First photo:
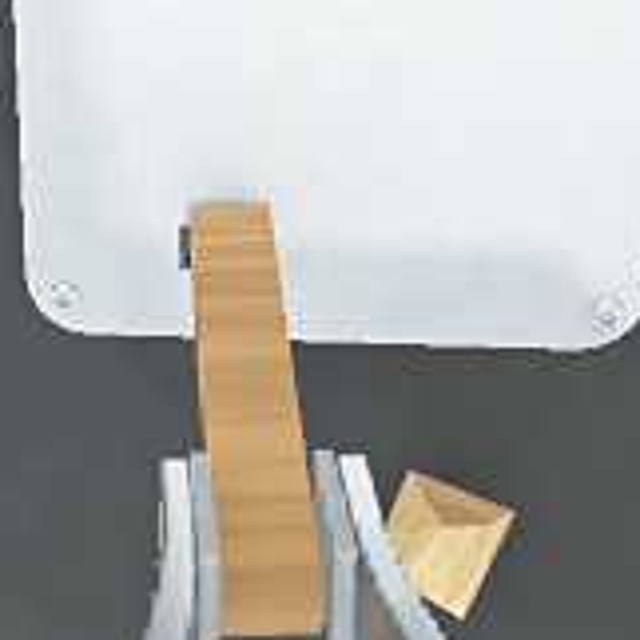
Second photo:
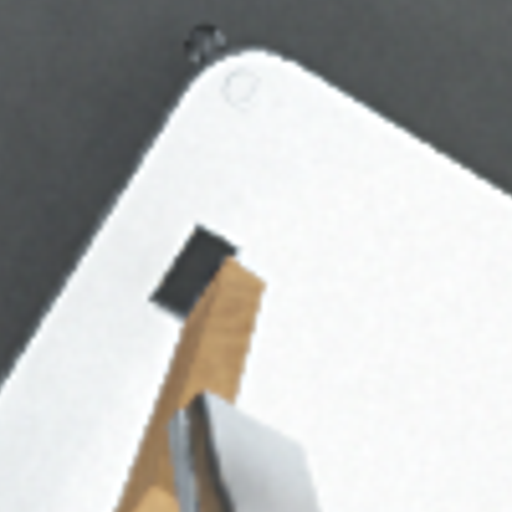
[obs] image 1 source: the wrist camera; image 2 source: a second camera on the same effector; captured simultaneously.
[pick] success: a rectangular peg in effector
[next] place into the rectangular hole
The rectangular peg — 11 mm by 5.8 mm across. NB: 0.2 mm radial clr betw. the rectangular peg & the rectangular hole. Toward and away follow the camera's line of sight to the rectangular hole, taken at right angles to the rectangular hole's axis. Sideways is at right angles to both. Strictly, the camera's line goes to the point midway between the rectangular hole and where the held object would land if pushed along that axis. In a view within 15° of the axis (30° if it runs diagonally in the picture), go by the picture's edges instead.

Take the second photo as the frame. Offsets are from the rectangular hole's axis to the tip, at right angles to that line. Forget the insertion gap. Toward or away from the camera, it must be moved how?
Toward the camera
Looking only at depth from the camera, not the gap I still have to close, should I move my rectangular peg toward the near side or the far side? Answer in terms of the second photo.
Toward the near side.
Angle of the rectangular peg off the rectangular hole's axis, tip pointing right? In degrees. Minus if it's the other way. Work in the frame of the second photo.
12
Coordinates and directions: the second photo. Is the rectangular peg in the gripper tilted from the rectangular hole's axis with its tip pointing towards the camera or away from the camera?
Away
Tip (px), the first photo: (229, 223)
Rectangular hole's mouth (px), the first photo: (223, 250)
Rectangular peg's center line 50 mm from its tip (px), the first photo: (253, 453)
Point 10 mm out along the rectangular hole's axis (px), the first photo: (218, 276)
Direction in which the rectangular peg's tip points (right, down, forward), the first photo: [-0.01, -0.65, 0.76]
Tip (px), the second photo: (224, 303)
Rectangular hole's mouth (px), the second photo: (194, 276)
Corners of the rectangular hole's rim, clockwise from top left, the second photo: (198, 225), (240, 249), (190, 325), (149, 302)
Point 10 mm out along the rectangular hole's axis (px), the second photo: (206, 299)
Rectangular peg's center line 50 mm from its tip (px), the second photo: (180, 444)
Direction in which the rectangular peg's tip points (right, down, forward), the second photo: [0.18, -0.37, 0.91]
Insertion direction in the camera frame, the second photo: [-0.07, -0.38, 0.92]
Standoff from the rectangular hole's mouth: 0.19 cm
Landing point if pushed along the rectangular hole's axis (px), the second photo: (222, 299)
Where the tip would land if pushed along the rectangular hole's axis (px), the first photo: (229, 218)
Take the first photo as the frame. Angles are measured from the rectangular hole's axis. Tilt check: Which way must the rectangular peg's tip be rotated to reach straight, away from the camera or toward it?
The tip must be rotated 11° away from the camera.
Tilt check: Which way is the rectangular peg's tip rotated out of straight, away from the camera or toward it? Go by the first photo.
The tip is rotated 11° toward the camera.
